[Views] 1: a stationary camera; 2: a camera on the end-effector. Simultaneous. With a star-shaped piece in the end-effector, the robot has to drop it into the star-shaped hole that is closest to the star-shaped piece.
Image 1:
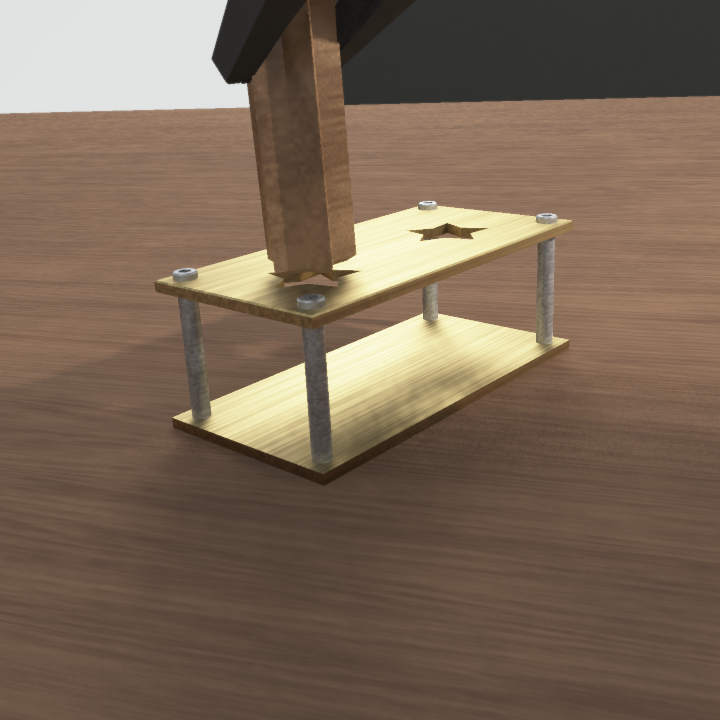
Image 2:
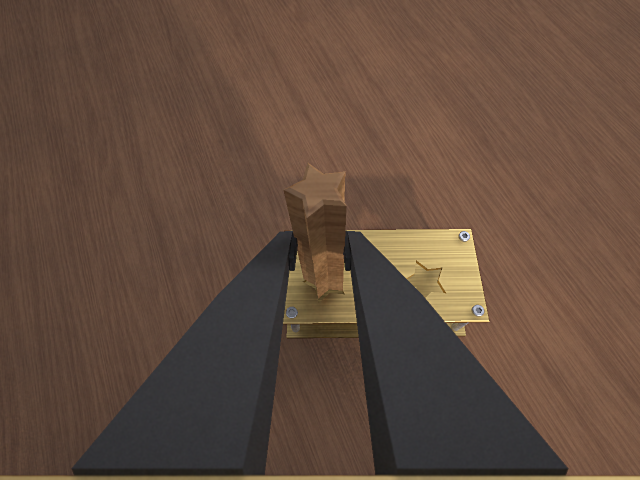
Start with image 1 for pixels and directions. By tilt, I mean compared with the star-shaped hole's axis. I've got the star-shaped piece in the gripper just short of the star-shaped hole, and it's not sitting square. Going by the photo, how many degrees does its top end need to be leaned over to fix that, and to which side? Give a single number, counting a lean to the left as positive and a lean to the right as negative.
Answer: -2°
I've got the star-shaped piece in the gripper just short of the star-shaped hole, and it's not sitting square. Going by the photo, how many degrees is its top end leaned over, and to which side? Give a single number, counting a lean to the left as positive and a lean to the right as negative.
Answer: 2°
